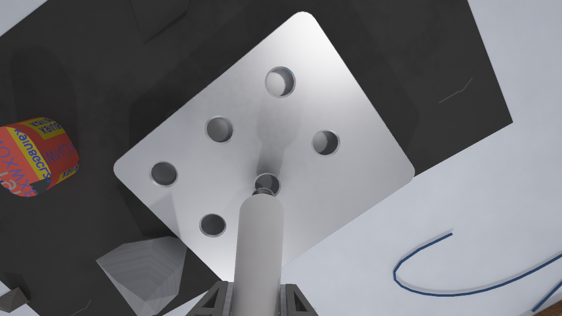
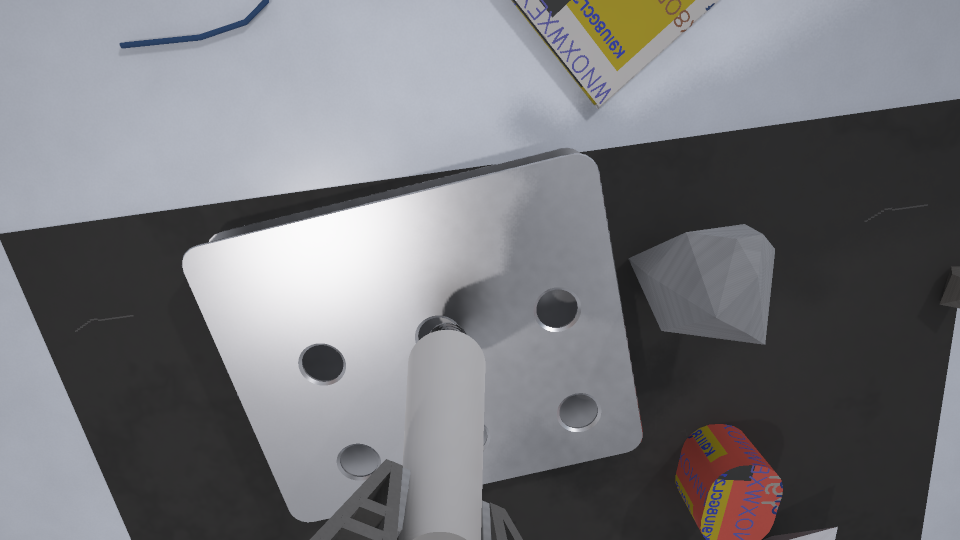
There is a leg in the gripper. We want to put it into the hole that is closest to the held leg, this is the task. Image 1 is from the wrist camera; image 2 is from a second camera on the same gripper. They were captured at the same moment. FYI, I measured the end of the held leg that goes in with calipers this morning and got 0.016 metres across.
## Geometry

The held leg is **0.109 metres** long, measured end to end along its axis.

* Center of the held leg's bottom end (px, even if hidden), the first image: [263, 197]
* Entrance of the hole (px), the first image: [267, 186]
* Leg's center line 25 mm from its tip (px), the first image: [261, 216]
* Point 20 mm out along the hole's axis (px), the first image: [266, 198]
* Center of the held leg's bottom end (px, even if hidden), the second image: [447, 340]
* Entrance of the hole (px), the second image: [438, 337]
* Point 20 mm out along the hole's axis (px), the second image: [436, 360]
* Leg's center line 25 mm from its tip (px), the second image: [446, 369]
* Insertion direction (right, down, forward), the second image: [-0.04, -0.32, 0.95]
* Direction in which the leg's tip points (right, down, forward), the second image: [-0.05, -0.30, 0.95]
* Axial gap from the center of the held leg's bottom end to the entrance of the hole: 9 mm
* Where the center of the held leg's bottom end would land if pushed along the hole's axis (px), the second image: [448, 330]
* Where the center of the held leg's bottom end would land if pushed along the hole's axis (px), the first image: [263, 192]
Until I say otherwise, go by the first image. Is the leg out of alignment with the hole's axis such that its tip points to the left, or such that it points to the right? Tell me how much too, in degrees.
0.2 deg right
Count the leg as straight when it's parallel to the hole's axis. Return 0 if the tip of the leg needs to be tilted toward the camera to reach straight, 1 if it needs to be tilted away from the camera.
1
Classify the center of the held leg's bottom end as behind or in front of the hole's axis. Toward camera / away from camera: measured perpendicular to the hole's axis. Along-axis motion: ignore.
Behind
